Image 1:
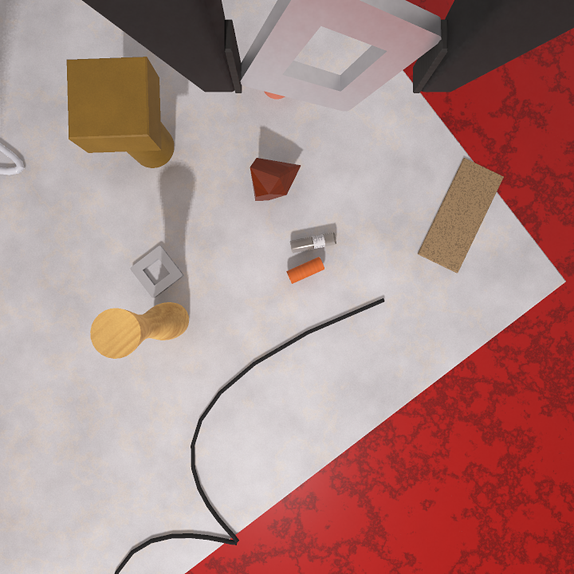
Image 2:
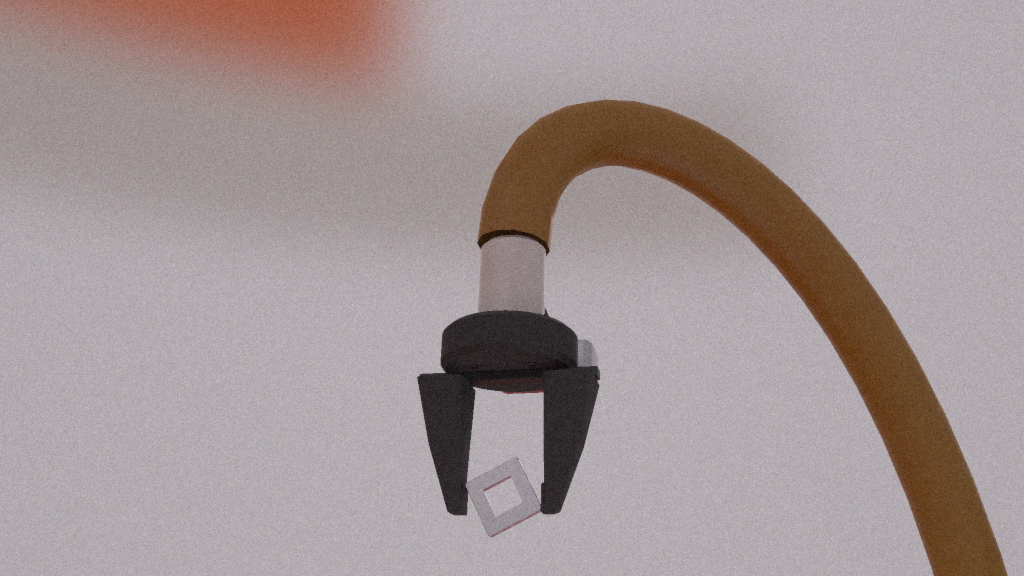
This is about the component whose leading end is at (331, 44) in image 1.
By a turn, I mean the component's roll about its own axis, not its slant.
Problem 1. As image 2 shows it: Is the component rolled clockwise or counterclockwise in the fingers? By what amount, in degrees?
27° counterclockwise

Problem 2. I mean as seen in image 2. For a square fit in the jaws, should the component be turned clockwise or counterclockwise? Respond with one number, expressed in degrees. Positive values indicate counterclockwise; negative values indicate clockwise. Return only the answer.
-27
